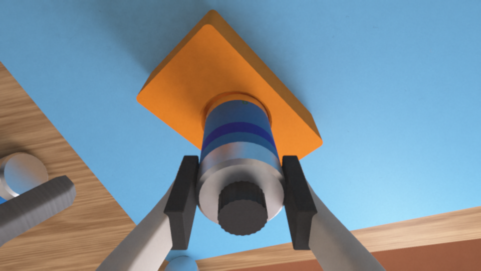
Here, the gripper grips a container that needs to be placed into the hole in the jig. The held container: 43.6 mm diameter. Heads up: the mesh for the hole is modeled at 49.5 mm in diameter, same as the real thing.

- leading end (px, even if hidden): (236, 122)
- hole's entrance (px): (235, 124)
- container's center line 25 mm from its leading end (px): (237, 140)
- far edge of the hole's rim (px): (235, 151)
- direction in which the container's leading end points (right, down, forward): [-0.04, -0.50, 0.86]
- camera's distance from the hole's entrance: 20.4 cm
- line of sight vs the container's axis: 27.4°
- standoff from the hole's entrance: 2 mm
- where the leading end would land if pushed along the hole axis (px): (236, 120)
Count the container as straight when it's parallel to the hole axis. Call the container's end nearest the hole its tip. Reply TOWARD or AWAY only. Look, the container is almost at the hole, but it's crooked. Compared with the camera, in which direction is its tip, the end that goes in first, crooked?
AWAY
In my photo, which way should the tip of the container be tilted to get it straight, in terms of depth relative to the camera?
Toward the camera
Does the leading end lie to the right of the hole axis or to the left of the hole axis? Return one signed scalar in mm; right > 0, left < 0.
1
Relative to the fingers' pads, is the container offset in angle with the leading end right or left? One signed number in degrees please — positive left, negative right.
2.3
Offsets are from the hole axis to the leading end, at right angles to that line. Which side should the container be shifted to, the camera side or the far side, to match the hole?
The far side, 3 mm.
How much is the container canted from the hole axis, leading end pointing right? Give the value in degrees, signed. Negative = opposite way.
-1.6
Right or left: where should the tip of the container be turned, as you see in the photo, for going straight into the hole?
right
